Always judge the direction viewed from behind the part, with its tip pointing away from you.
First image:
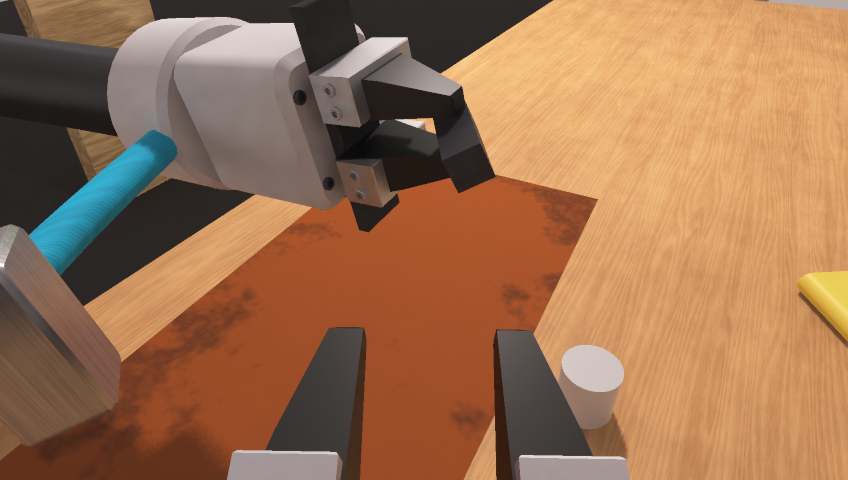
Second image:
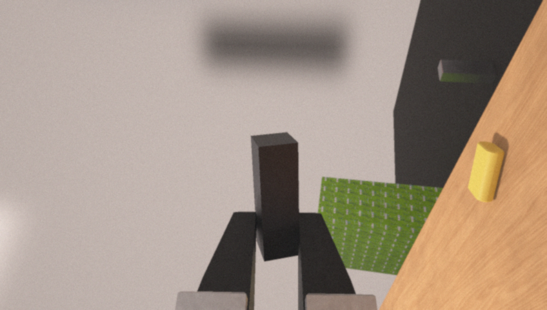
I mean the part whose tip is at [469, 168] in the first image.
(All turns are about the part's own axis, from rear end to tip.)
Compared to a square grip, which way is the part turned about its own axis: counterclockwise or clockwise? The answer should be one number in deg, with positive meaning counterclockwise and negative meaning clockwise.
-14.9
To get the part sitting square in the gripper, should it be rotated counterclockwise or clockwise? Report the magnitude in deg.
counterclockwise, 14.9°
